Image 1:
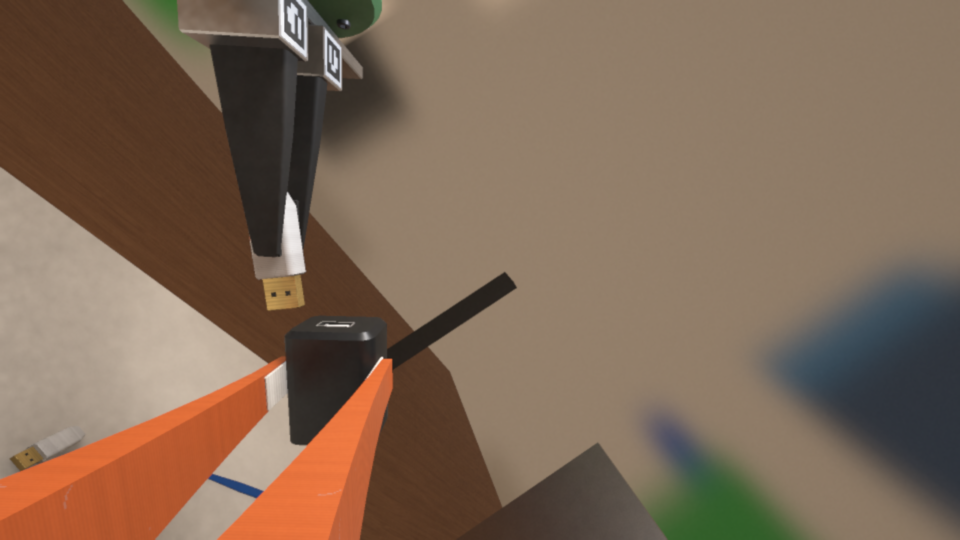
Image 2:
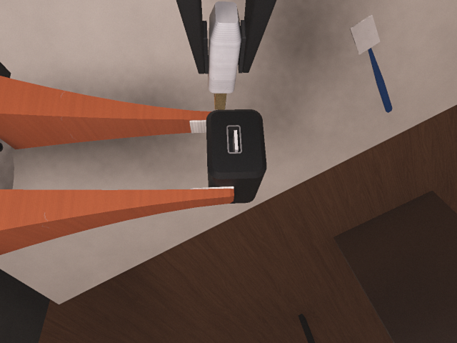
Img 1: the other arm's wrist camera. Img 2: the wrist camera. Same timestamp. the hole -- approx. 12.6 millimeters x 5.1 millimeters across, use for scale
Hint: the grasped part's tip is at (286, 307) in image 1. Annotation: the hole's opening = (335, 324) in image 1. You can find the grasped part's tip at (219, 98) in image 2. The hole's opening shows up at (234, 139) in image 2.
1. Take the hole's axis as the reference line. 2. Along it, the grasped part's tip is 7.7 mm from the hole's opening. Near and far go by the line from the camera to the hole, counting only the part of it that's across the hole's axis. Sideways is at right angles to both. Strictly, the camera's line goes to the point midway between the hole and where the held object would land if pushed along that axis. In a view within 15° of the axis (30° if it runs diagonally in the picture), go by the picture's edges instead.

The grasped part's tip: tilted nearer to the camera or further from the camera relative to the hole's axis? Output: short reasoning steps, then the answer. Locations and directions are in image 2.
If it were straight, the grasped part would be seen about 32° from end-on
It's seen about 39° from end-on
Its tail end leans 39 - 32 = 7° further from the camera, so its tip points nearer to the camera
Final answer: Nearer
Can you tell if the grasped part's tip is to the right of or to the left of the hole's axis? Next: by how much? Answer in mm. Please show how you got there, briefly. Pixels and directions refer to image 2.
Tip at (219, 98), hole at (234, 139)
Gap along the axis ≈ 7.7 mm
Pushed straight in, it lands at (219, 107)
Its miss has a component of 17.3 px to the left
Scale that way ≈ 2.22 px/mm
Offset = 17.3 / 2.22 = 7.8 mm
Final answer: Left, 7.8 mm
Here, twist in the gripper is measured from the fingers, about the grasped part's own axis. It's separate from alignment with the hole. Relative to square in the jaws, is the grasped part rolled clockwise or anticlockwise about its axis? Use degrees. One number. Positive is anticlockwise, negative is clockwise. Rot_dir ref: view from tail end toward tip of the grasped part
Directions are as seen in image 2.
0
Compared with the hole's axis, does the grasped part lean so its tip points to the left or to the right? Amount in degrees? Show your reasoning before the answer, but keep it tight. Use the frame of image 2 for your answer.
Tip at (219, 98)
30 mm back along its center line: (223, 44)
If it were straight, that would be at (220, 52)
The difference has a component of 2.6 px to the right
At about 2.81 px/mm, that's 2.6 / 2.81 = 0.9 mm
Its tail end leans asin(0.9 / 30) = 2° that way, so its tip points to the left
Final answer: Left, 2°
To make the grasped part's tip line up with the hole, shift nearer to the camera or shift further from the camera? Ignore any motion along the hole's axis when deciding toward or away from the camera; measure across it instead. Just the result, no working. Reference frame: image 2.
Nearer
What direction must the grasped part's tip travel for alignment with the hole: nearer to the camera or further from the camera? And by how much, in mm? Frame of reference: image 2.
Nearer, 15.2 mm
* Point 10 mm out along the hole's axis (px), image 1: (335, 299)
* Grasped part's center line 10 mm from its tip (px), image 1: (282, 281)
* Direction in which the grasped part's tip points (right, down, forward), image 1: [0.10, 0.99, 0.10]
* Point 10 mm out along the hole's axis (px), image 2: (235, 128)
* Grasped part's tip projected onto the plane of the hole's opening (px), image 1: (287, 327)
